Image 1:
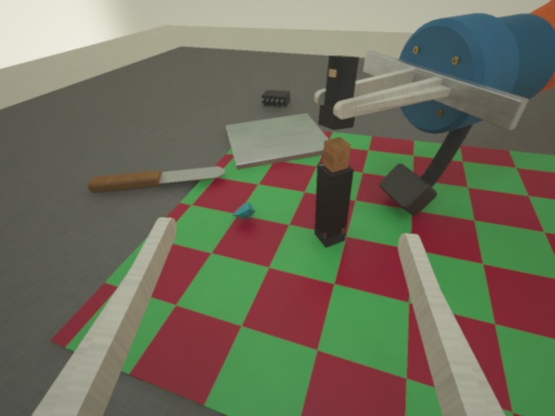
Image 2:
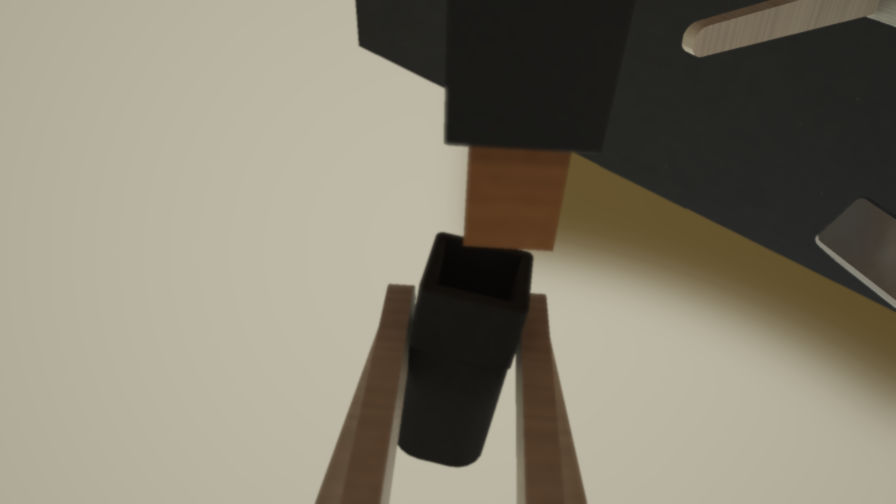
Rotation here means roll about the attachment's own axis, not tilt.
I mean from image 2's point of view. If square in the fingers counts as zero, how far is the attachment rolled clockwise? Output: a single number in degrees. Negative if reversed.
6

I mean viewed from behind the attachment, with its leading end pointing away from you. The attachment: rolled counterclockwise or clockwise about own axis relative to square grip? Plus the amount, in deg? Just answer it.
counterclockwise, 6 deg
